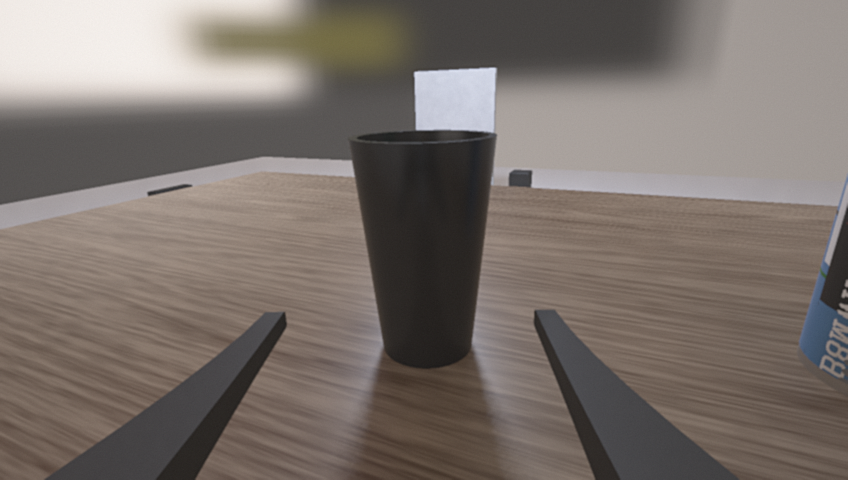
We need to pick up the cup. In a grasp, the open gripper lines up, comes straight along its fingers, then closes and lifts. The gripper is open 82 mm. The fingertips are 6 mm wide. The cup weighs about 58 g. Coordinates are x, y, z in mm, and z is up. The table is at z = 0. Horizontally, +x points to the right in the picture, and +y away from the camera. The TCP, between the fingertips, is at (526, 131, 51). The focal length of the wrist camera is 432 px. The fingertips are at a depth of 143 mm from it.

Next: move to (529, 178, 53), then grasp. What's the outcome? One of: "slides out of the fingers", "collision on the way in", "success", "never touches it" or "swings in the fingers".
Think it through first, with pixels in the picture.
Open fingertips: (326, 258) and (515, 256)
Their height above the table: 53 mm
Way in: clear.
The fingers overlap it by 10 mm from their tips.
They meet a corner or a slope.
That's too steep for friction to hold.
Answer: slides out of the fingers

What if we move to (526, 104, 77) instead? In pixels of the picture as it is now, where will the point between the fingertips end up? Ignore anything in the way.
(401, 275)

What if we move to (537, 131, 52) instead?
(441, 313)

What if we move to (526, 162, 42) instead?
(412, 298)

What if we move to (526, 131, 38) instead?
(410, 350)

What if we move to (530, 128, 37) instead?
(421, 357)

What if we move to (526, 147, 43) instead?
(411, 315)

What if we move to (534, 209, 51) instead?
(429, 240)
